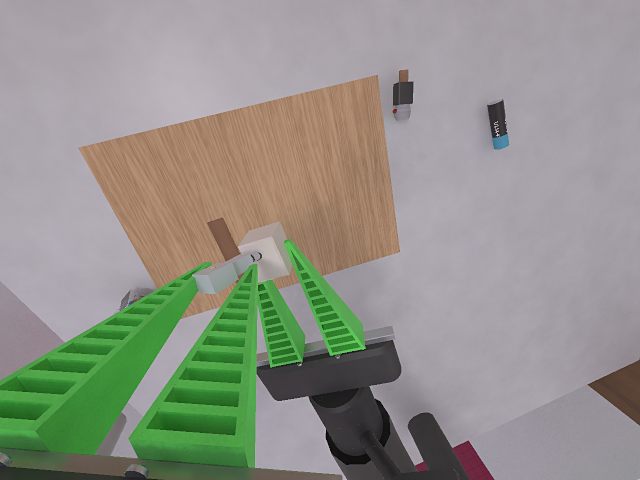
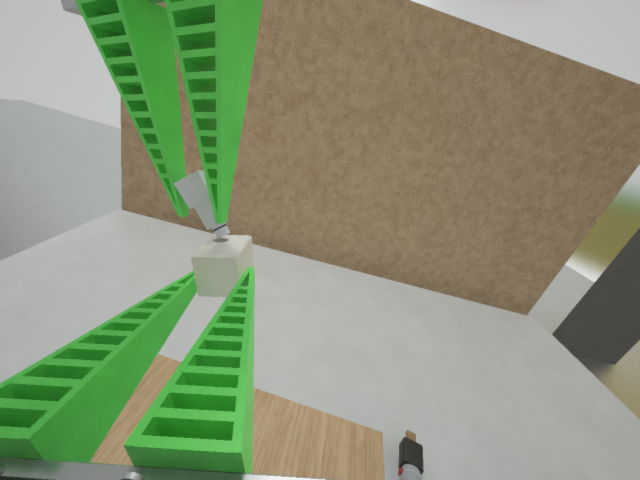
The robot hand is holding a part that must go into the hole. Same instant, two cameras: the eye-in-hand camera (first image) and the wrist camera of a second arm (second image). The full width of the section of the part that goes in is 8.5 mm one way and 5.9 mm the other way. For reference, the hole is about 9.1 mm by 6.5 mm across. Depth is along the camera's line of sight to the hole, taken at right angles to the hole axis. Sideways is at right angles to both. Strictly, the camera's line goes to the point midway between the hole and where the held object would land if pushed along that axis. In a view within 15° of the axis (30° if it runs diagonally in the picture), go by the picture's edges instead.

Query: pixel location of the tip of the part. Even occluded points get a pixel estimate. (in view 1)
[255, 255]

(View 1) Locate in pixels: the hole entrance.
[255, 256]

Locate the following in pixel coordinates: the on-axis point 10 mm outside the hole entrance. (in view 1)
[250, 264]

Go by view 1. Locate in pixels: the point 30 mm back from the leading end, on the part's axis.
[215, 277]

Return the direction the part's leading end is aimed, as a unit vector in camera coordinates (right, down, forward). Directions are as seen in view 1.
[0.55, -0.36, 0.76]

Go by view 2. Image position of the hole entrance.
[220, 240]

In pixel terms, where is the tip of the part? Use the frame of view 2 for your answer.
[224, 235]

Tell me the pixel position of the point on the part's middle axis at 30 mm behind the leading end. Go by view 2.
[197, 188]

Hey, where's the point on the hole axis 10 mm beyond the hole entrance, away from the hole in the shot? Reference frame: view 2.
[218, 224]

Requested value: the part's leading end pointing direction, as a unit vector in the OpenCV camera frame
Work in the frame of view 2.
[0.44, 0.88, 0.17]

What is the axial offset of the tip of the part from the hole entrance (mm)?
2.1 mm

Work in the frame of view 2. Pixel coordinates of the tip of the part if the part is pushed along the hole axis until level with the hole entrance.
[224, 239]

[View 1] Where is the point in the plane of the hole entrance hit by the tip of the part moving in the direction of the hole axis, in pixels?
[256, 253]

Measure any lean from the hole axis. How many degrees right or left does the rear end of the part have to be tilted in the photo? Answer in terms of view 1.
26° right.

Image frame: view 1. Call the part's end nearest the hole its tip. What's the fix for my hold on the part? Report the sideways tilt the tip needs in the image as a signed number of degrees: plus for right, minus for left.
-26°

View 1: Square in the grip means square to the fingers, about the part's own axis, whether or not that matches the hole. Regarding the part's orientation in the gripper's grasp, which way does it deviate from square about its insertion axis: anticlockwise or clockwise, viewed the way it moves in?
Anticlockwise

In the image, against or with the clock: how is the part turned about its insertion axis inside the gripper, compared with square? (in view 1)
against the clock

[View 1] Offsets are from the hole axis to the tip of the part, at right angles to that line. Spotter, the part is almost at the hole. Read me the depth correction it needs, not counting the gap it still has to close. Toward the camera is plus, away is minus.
-2.3 mm

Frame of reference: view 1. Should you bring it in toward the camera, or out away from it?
Out away from it

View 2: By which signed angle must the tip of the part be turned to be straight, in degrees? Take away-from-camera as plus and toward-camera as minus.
+21°
